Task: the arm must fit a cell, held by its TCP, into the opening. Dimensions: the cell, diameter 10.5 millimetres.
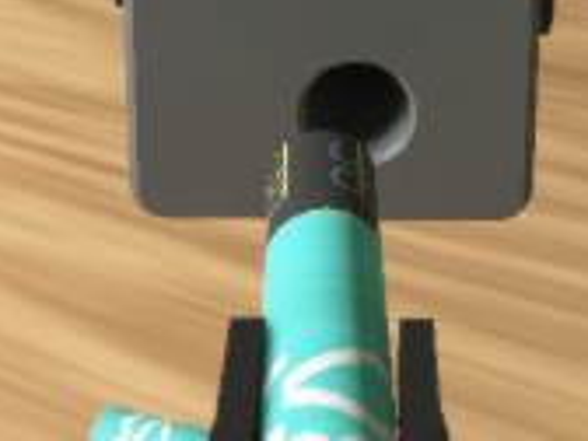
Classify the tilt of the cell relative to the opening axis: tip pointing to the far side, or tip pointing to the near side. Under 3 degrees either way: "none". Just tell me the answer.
none

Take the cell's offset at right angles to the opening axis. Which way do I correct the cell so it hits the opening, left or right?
right

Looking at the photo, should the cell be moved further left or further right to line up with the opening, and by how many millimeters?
Further right, 3.3 mm

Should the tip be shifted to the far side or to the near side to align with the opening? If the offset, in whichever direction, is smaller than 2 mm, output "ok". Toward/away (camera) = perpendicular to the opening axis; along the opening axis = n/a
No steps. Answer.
ok

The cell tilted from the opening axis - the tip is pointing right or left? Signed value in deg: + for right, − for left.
-3
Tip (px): (322, 174)
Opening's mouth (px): (356, 114)
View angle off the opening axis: 33 degrees

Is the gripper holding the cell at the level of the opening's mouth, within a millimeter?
No
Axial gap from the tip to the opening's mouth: 11.3 mm
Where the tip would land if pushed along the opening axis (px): (325, 108)
